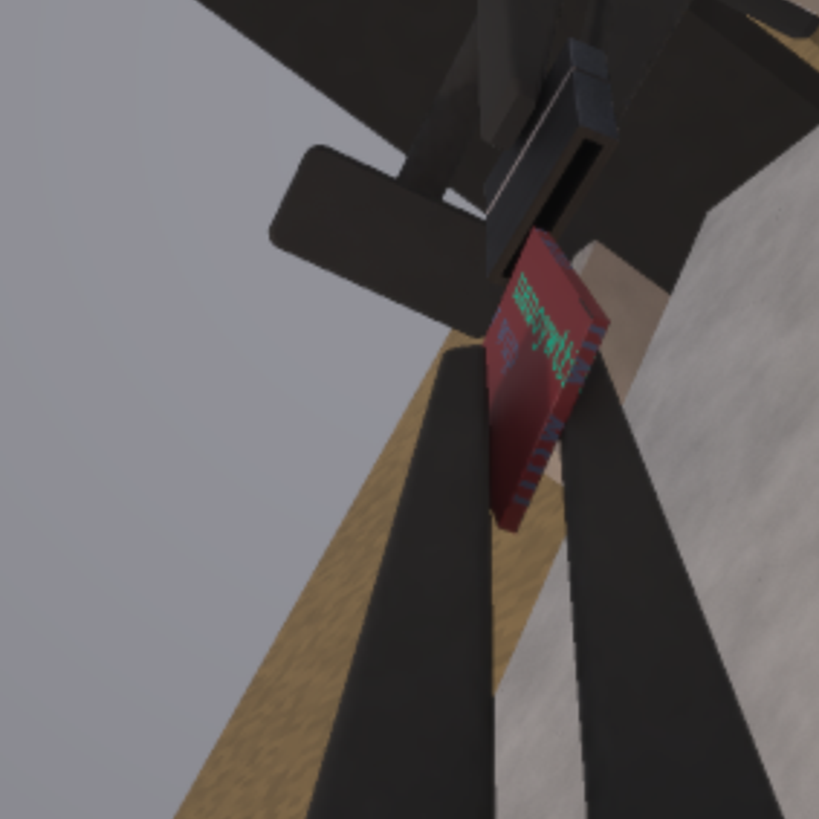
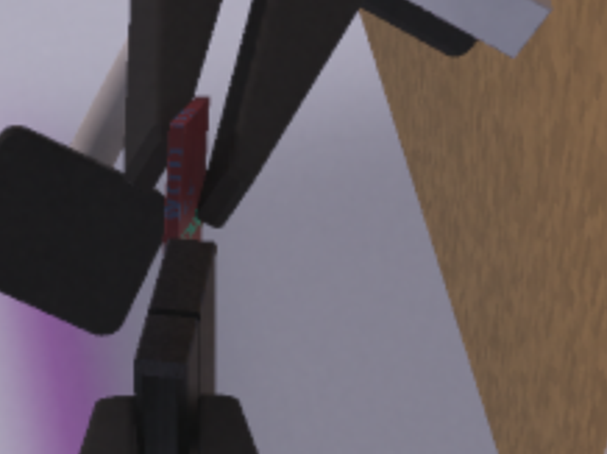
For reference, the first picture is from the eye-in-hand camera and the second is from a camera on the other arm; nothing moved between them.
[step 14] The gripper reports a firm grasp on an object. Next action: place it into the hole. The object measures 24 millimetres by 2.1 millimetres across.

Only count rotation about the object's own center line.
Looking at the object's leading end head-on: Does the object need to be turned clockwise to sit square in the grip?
Yes

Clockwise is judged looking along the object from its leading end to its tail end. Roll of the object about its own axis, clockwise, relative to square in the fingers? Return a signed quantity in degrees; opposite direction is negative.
-25.9

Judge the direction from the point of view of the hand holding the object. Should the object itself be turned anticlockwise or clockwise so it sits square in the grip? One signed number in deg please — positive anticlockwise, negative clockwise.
25.9
